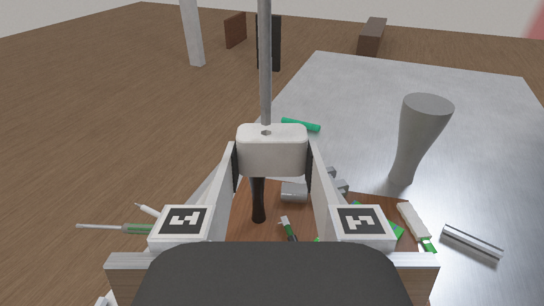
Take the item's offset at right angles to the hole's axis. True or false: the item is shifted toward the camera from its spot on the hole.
True
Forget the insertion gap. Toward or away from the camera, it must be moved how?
Away from the camera
